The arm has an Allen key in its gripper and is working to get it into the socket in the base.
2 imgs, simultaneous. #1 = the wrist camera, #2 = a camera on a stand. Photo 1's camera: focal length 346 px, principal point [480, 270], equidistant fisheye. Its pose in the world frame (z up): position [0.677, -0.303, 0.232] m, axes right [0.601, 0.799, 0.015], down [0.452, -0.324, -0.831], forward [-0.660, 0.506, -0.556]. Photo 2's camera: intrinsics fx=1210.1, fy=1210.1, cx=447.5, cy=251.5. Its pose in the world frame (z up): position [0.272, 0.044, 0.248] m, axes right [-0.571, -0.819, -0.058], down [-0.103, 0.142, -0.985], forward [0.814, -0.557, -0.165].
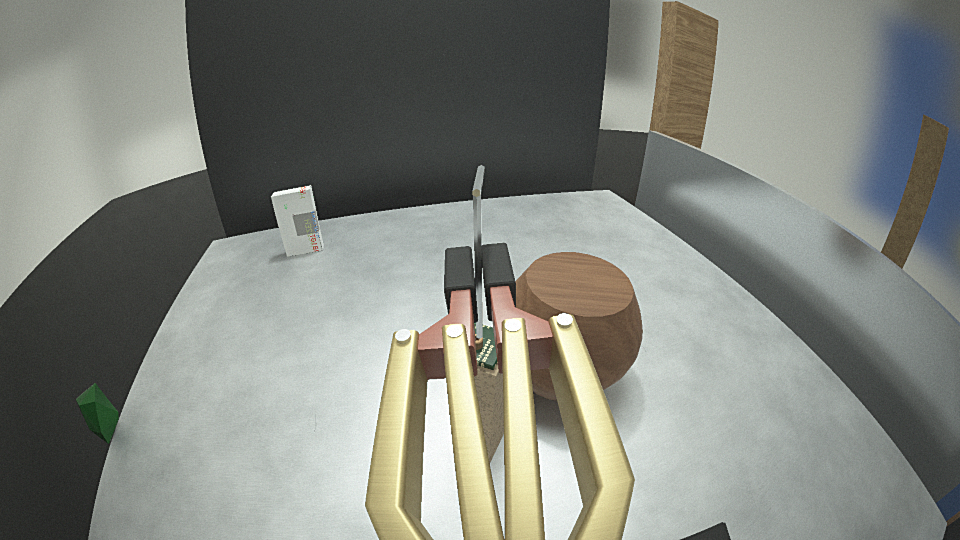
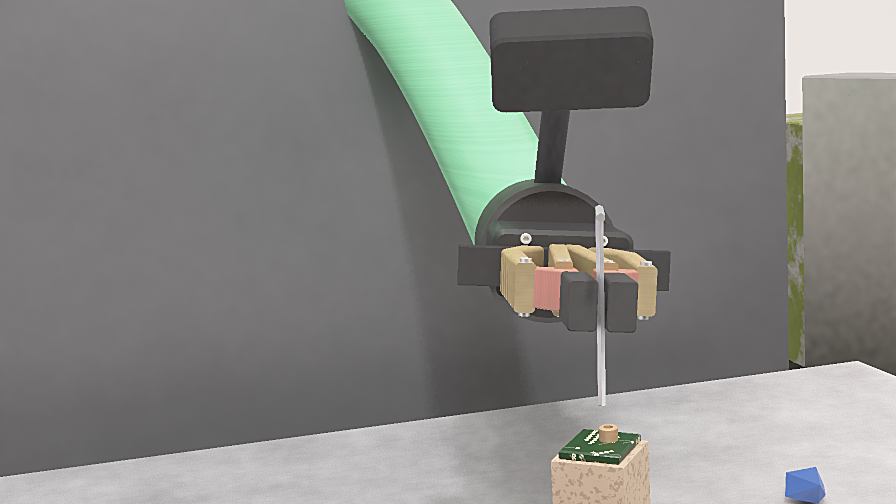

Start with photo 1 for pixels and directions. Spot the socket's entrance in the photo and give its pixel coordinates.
[476, 338]
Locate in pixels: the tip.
[479, 336]
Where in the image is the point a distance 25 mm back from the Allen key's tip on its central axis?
[478, 294]
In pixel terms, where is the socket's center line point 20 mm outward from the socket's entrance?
[476, 306]
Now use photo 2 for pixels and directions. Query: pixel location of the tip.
[601, 405]
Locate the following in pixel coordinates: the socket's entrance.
[608, 426]
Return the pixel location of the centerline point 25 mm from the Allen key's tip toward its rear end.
[600, 336]
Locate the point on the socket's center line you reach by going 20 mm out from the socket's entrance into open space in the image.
[606, 372]
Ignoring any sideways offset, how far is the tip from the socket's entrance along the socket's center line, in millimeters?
6 mm
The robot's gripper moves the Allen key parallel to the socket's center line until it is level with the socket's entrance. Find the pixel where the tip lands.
[602, 422]
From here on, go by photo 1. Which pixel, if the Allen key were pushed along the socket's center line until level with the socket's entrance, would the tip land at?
[479, 346]
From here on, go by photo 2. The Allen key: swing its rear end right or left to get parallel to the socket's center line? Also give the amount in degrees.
1 degree left
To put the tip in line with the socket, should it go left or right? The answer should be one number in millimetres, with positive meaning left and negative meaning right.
-2
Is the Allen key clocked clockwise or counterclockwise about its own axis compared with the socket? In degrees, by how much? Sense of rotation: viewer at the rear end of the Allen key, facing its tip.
Unclear from this view: somewhere between 3 degrees clockwise and 49 degrees counterclockwise. I'd look again from closer, or from another side.
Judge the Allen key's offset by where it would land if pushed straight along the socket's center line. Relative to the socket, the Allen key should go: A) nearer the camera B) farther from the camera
A
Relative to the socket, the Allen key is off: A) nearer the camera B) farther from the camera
B
